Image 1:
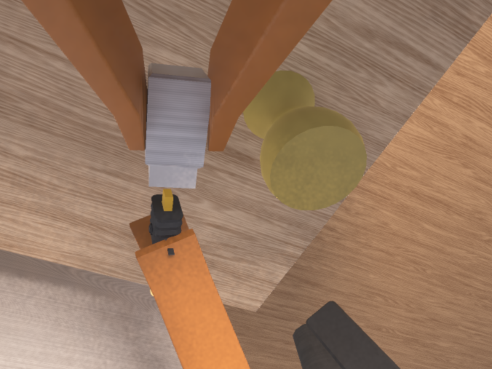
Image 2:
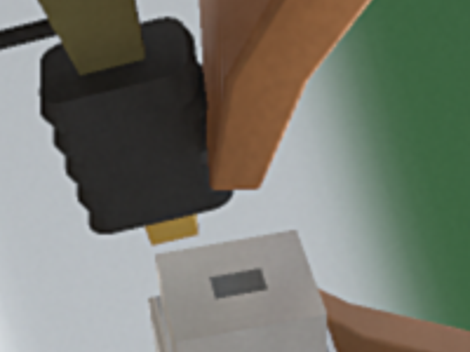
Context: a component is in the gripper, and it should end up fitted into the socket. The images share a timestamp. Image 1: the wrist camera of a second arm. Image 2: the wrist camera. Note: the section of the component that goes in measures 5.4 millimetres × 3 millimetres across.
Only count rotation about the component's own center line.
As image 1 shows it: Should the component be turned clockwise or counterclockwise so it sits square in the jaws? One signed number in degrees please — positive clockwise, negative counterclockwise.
0

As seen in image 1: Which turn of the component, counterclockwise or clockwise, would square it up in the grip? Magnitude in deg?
0°

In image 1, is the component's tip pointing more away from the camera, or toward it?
Toward

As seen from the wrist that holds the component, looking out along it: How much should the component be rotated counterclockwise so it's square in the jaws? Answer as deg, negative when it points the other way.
0

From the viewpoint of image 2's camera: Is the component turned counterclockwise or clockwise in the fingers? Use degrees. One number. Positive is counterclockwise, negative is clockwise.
0
